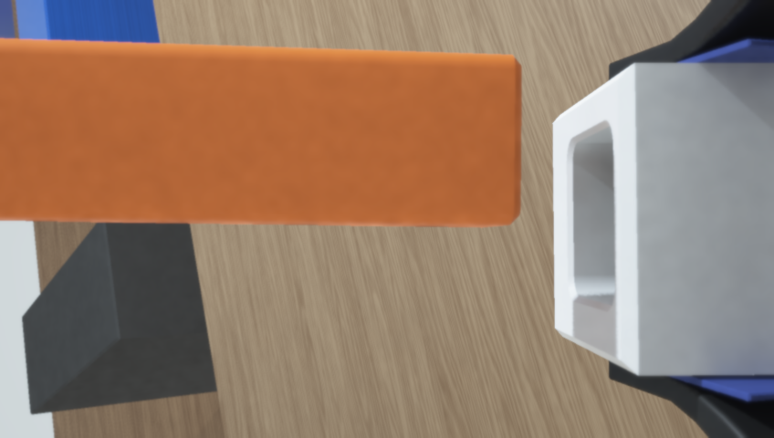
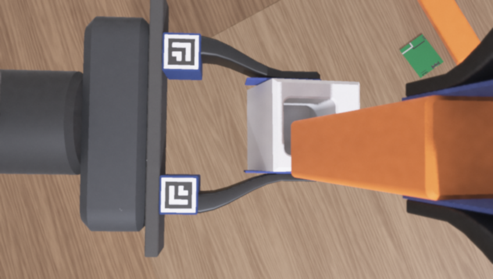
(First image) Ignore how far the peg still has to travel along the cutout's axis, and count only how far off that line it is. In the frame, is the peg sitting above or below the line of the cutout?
Above

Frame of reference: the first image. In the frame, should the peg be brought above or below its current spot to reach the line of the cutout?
Below

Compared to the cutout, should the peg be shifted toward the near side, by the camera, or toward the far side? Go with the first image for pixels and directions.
Toward the far side, 2.7 mm.

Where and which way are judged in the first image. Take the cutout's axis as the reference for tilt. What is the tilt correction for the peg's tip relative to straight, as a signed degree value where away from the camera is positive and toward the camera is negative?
-4°
